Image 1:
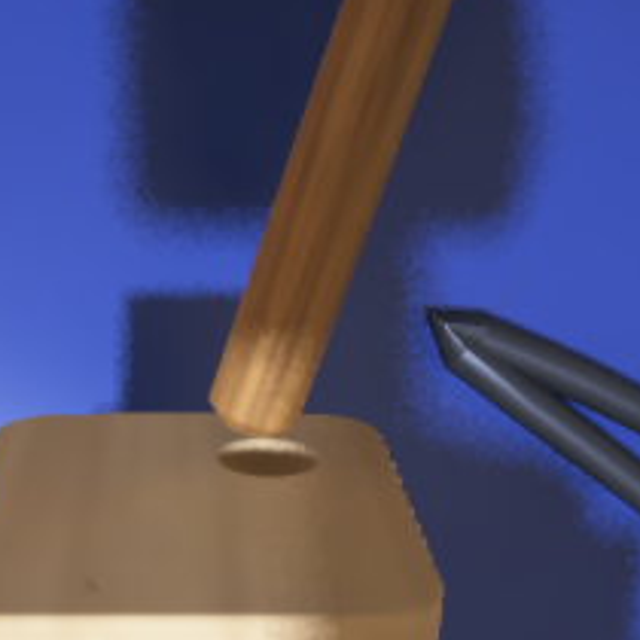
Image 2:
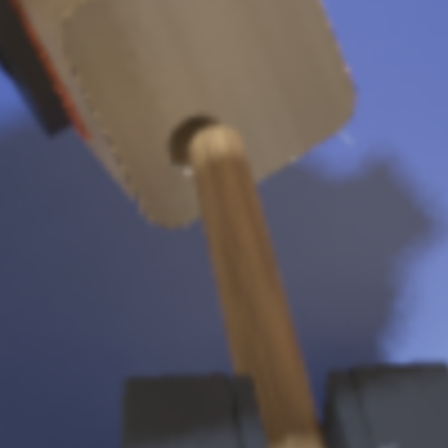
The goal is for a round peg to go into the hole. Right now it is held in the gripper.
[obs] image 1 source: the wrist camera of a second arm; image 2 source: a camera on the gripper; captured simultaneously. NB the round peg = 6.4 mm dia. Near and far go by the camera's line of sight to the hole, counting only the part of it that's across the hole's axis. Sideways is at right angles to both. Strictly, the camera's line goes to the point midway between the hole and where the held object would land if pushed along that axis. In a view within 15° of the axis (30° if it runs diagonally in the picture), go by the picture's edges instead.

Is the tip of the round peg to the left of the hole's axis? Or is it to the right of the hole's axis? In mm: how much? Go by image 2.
Right, 1.4 mm
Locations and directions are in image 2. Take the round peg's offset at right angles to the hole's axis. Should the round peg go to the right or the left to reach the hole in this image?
The left
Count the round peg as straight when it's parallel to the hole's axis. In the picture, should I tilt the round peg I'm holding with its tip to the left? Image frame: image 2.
Yes
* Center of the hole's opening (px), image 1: x=267, y=457
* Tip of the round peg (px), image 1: x=248, y=424
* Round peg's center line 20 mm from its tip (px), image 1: x=342, y=155
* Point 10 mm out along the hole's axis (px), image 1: x=271, y=320
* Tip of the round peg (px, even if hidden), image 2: x=215, y=146
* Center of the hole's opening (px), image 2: x=196, y=143
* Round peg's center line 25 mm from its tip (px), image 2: x=246, y=272
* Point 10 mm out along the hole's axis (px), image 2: x=231, y=180
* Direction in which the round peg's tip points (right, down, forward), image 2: [0.02, -0.45, 0.89]
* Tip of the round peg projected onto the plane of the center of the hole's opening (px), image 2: x=207, y=137
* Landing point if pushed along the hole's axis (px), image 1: x=247, y=456
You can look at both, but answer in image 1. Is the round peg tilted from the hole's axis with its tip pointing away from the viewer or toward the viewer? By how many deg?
Away, 1°
